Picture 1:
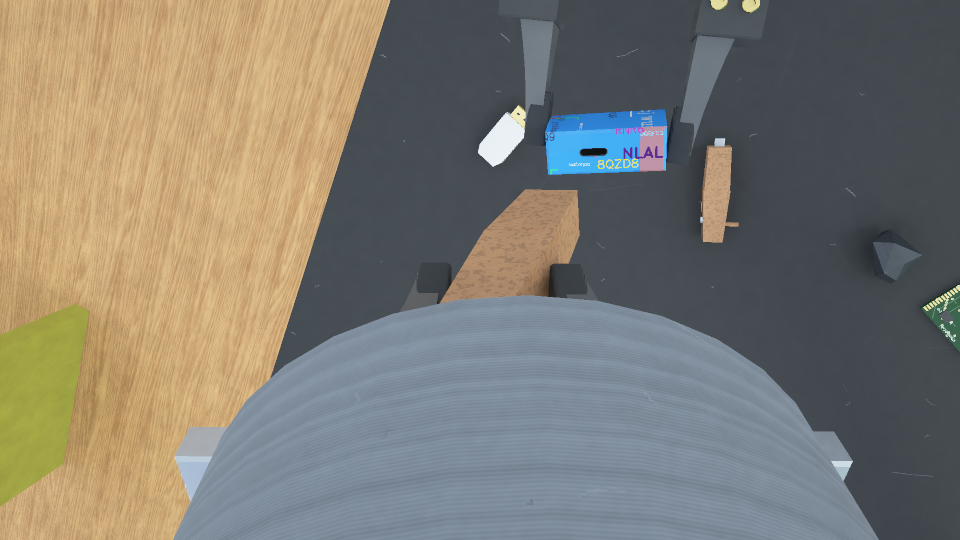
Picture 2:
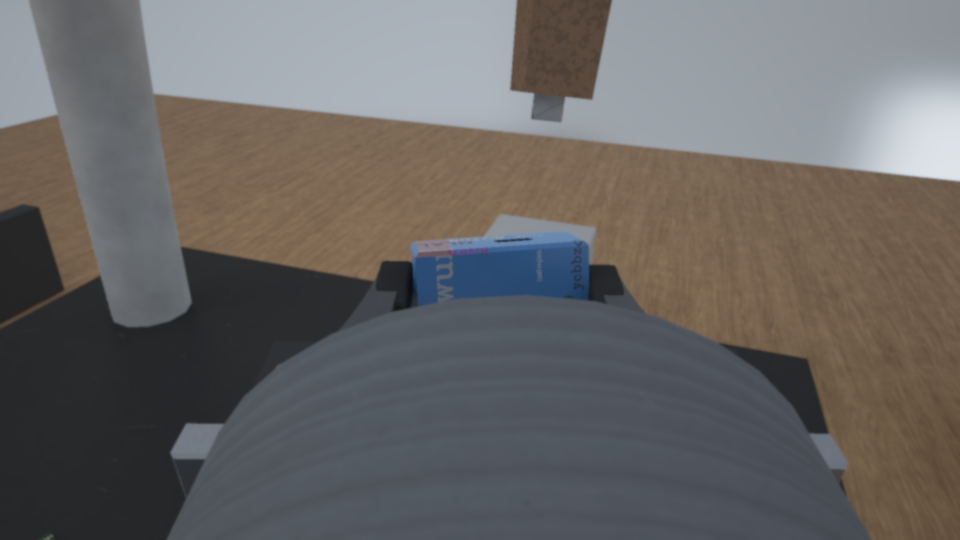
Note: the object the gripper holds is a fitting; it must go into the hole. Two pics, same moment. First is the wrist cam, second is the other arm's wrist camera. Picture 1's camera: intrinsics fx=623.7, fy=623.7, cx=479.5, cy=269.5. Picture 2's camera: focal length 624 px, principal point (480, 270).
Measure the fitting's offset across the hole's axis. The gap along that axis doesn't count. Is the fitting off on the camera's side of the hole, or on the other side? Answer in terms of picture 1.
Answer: the other side

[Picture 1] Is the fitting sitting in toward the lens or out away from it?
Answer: out

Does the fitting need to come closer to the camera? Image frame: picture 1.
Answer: Yes.

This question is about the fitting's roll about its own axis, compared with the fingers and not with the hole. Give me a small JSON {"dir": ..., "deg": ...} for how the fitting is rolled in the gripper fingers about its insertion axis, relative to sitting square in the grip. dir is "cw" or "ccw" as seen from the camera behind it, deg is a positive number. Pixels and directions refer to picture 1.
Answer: {"dir": "ccw", "deg": 7}

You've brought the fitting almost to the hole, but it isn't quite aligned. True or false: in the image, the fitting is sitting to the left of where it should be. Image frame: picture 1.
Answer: True

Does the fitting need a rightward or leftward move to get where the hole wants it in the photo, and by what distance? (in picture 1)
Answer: Rightward, 7.5 mm

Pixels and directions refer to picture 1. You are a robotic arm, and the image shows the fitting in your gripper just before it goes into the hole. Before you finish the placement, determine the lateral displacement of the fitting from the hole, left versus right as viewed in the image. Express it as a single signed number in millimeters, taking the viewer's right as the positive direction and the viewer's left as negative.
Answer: -7.5 mm

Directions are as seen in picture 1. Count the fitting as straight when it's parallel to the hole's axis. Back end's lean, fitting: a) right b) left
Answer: b

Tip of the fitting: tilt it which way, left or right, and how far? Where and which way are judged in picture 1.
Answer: 8° to the left

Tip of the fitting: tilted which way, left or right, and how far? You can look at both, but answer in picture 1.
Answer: 8° to the right

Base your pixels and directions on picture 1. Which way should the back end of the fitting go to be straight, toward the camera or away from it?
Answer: Away from the camera, by 3°.
